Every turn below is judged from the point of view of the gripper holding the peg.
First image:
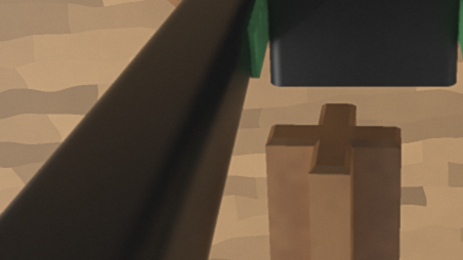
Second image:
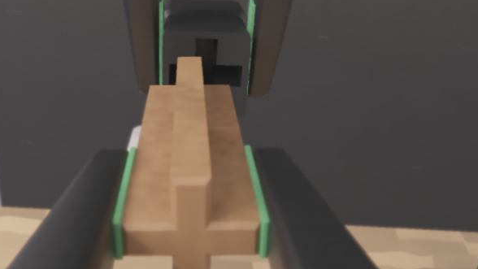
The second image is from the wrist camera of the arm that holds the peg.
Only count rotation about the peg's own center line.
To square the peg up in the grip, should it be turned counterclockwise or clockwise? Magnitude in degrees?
0.0 deg
